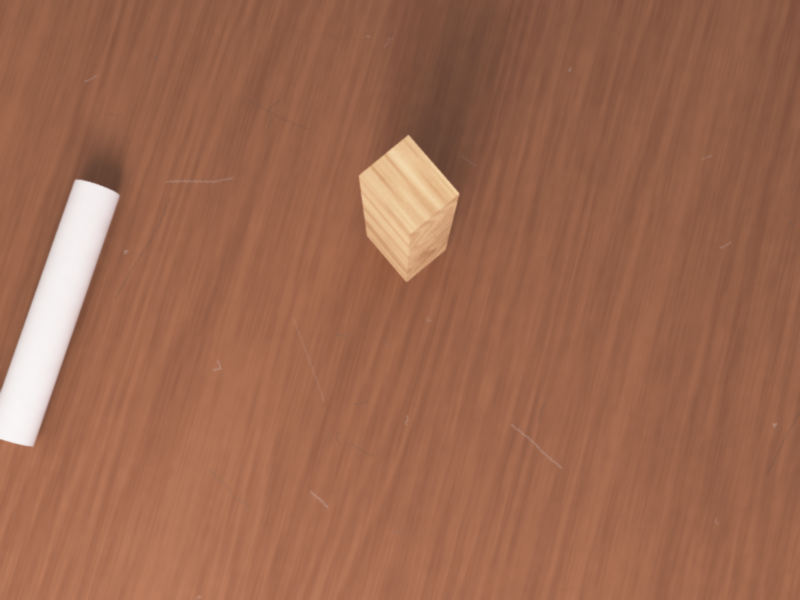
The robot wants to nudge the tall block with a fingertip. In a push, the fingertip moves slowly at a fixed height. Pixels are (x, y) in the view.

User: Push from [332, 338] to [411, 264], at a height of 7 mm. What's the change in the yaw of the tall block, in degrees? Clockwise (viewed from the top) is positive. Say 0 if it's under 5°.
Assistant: -21

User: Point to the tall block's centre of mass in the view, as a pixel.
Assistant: [407, 217]
